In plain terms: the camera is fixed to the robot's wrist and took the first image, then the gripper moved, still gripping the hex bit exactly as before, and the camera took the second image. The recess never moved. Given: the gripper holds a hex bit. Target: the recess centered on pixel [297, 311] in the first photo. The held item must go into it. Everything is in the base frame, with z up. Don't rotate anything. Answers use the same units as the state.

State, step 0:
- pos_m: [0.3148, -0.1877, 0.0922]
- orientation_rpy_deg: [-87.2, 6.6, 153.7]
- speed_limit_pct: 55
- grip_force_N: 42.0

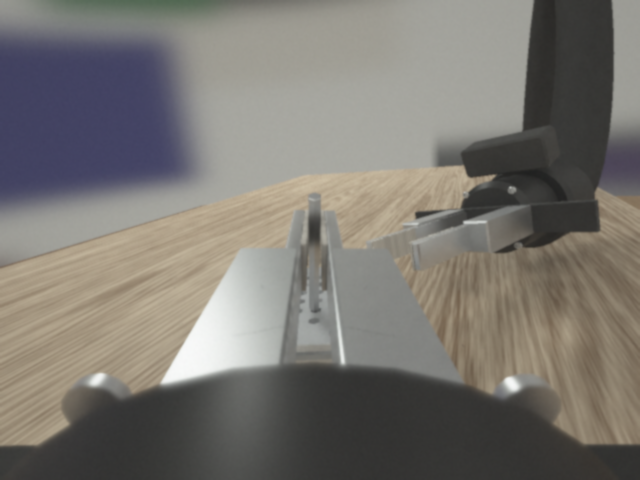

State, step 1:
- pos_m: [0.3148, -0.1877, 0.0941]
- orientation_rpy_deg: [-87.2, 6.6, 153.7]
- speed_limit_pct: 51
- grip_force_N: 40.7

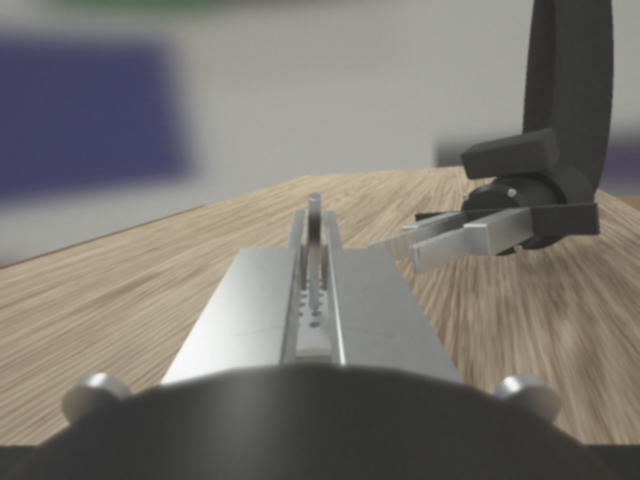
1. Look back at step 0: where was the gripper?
[0.3148, -0.1877, 0.0922]

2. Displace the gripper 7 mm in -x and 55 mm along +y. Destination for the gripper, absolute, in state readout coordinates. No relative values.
[0.3078, -0.1327, 0.0941]
